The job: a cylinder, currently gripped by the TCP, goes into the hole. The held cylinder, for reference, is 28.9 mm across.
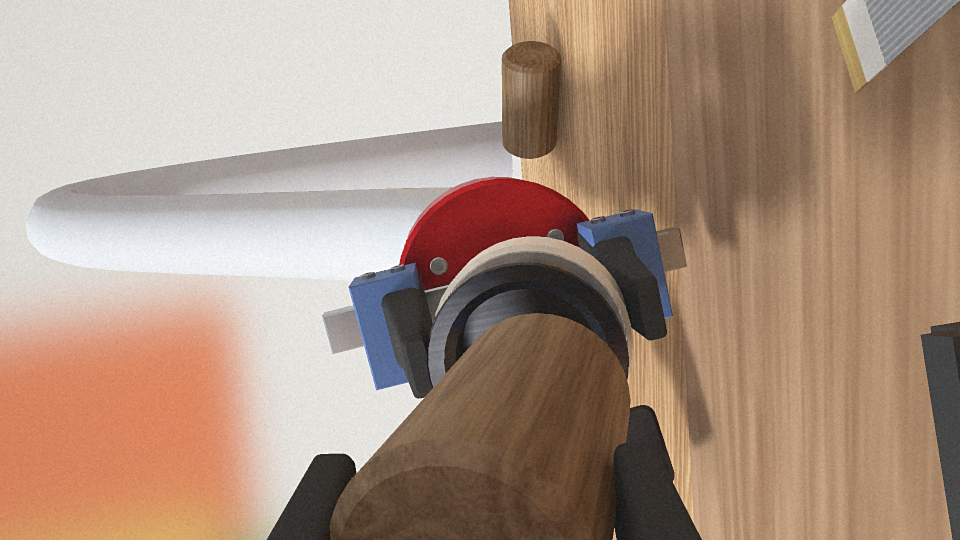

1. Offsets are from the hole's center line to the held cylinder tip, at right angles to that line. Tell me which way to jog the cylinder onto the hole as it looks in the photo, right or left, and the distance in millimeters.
Left, 4 millimeters

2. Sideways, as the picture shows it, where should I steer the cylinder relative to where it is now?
Further left

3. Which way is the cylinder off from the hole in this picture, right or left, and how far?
Right, 4 mm

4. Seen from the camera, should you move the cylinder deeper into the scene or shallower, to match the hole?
Deeper

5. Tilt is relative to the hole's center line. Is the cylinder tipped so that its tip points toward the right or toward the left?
Its tip points toward the right.

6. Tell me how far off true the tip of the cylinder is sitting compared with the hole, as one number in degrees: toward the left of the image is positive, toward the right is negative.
-6°

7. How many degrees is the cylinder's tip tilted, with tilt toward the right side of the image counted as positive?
6°
